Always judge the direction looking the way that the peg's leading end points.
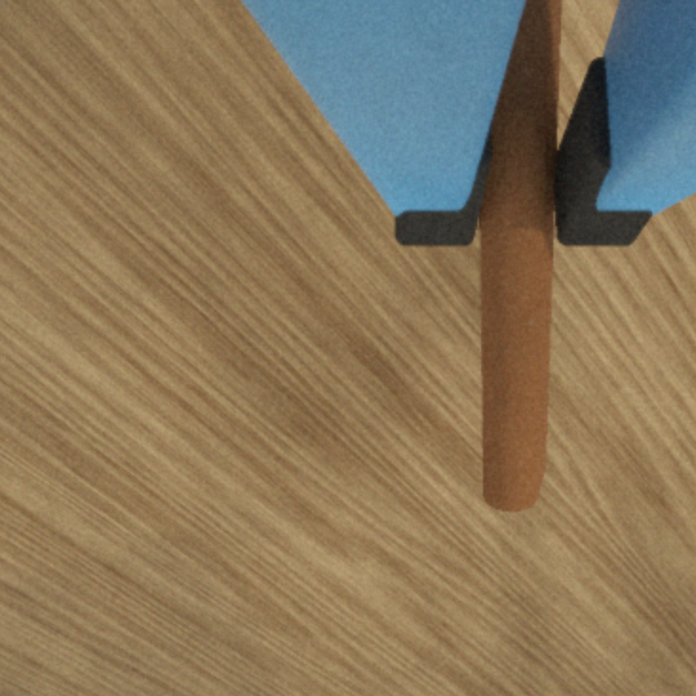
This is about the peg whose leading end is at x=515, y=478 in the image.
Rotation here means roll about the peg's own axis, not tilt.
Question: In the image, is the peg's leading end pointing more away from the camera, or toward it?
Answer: away
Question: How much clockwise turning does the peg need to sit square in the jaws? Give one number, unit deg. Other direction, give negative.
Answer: -17.6
